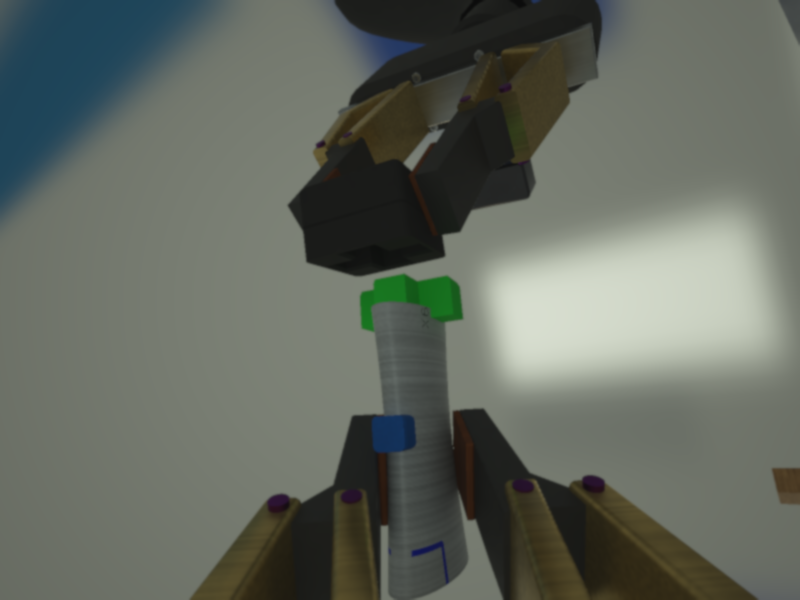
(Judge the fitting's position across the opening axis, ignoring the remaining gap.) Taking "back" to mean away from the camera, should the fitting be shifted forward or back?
back

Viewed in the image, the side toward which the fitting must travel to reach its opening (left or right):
Left

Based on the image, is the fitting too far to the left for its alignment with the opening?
No

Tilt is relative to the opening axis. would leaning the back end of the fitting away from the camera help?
yes

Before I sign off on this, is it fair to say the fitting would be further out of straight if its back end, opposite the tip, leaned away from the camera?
No

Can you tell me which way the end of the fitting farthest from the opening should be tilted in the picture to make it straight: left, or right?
Right
